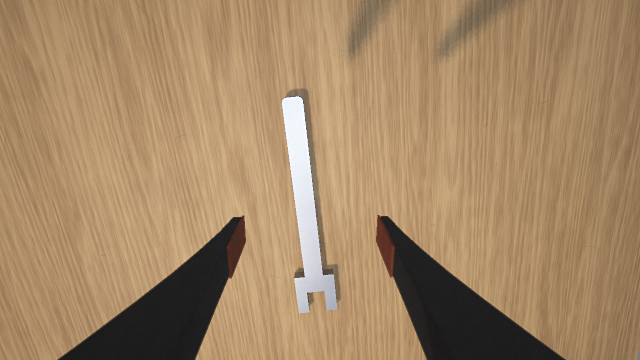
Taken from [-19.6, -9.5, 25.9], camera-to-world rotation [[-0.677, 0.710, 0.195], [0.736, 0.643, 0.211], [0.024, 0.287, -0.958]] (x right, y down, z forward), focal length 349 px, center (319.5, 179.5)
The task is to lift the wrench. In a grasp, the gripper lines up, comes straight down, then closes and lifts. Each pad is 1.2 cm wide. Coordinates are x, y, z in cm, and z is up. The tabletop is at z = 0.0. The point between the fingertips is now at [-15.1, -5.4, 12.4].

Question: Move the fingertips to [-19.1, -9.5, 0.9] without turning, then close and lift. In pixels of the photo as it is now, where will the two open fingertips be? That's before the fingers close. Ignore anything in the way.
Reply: [266, 81] and [346, 82]

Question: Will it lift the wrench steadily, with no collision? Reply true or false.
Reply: false

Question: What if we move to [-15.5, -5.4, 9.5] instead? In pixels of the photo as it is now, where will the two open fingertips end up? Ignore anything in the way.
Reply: [261, 199] and [372, 198]

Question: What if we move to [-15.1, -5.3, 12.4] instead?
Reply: [248, 230] and [379, 230]

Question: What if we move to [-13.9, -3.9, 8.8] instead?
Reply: [266, 233] and [368, 232]

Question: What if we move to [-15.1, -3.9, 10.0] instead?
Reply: [278, 226] and [389, 226]

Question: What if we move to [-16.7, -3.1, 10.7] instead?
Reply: [312, 221] and [428, 220]

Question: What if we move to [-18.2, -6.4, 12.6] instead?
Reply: [274, 161] and [414, 161]

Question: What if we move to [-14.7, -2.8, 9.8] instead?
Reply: [290, 244] and [398, 243]

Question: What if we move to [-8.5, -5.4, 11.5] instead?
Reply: [160, 315] and [275, 313]
